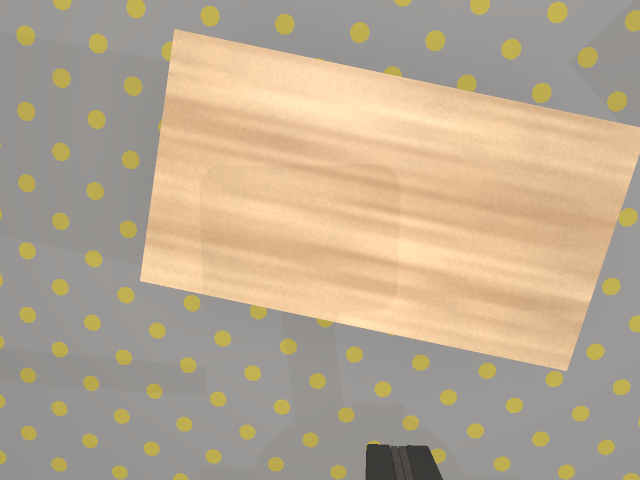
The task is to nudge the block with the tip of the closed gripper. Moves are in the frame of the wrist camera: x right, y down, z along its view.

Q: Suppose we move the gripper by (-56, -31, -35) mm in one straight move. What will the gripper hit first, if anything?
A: Nothing

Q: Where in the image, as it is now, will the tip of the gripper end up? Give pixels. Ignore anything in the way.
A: (146, 398)

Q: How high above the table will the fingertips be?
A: 65 mm
